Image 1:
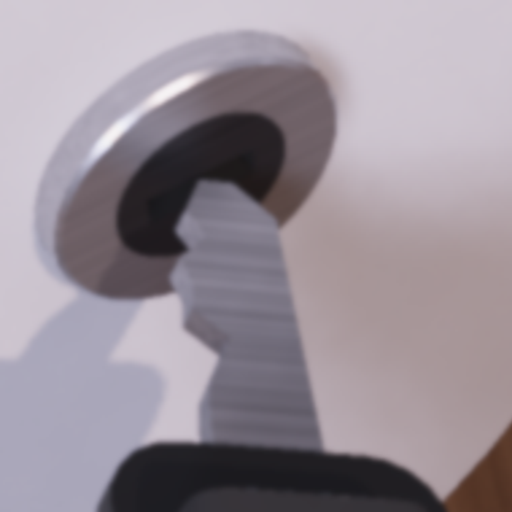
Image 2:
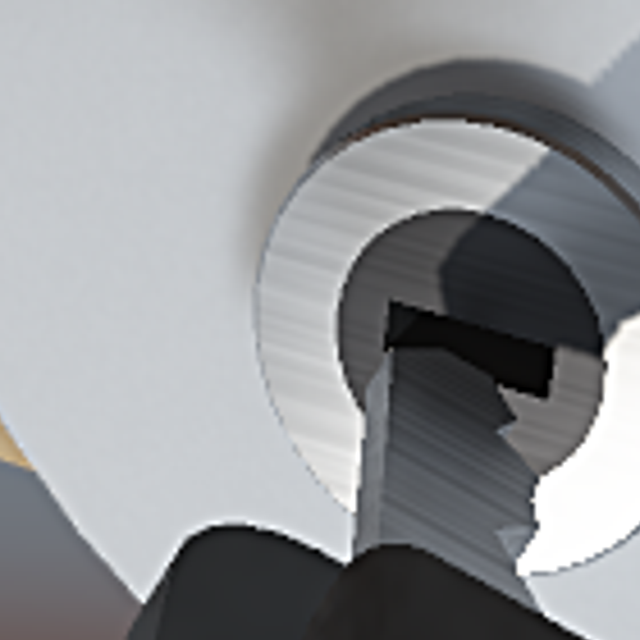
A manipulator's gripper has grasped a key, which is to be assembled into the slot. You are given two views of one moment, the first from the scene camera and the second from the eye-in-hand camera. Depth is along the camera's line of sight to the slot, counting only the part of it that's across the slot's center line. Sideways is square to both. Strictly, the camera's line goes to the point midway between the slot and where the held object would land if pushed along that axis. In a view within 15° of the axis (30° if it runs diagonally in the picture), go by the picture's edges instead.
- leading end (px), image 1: (210, 192)
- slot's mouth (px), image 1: (201, 185)
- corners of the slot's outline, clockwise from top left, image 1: (146, 199), (252, 147), (254, 171), (149, 223)
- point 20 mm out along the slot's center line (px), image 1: (339, 373)
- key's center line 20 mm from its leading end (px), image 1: (254, 413)
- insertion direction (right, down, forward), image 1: [-0.51, -0.69, 0.52]
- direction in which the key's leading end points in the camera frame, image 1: [-0.17, -0.80, 0.58]
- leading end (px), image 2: (455, 382)
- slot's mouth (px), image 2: (468, 349)
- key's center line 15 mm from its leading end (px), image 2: (453, 544)
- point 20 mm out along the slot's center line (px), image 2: (301, 528)
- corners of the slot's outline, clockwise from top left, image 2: (389, 298), (557, 347), (549, 401), (382, 351)
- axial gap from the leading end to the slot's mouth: 1.7 mm
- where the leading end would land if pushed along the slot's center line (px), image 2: (467, 369)
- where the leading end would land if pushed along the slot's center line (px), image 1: (199, 177)
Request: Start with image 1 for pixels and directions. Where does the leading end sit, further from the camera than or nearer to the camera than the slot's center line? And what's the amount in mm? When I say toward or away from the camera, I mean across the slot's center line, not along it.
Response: nearer, 1.0 mm
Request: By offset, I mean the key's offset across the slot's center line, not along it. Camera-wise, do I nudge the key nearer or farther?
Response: farther
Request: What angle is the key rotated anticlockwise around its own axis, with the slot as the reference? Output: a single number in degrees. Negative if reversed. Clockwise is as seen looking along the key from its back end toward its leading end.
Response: -23.7
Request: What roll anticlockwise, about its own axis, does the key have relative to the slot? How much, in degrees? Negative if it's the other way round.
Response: -23.7
